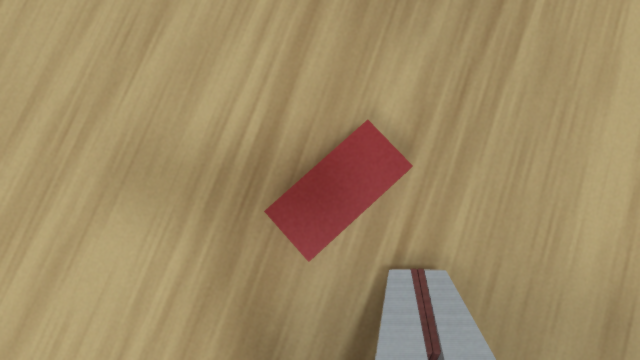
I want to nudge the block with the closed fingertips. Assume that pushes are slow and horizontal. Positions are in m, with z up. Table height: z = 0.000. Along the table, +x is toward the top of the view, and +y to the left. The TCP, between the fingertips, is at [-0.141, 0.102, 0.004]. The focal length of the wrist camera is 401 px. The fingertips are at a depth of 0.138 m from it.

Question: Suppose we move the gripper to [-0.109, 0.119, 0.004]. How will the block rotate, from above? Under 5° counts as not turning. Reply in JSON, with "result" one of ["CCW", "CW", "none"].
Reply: {"result": "CCW"}

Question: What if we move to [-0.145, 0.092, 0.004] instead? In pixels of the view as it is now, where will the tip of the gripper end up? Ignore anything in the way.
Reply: [445, 285]

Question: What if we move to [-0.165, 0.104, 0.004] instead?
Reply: [412, 347]

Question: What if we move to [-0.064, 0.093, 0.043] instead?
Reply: [466, 2]
